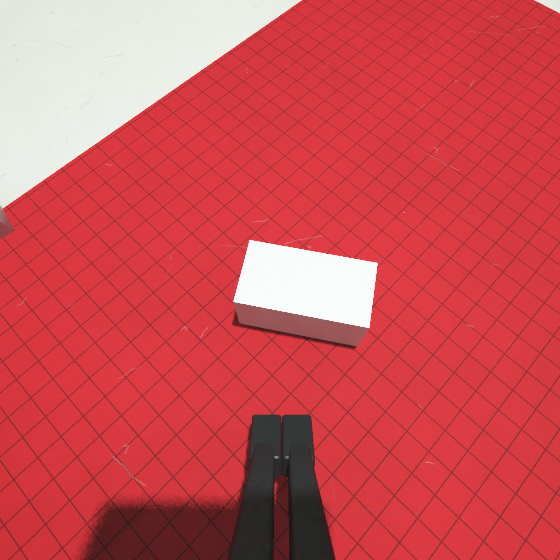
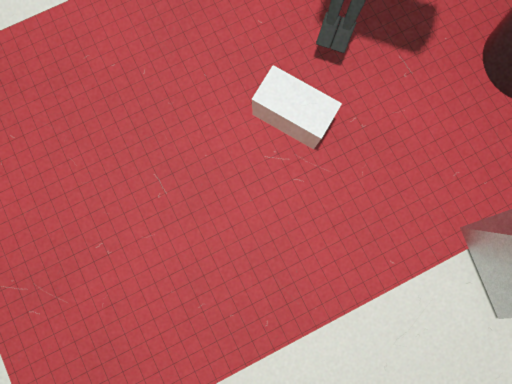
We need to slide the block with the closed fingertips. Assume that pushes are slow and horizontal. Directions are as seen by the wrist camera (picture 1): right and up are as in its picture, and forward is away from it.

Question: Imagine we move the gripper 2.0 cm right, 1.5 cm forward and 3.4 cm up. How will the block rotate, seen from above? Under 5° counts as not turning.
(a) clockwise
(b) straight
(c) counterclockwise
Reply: c
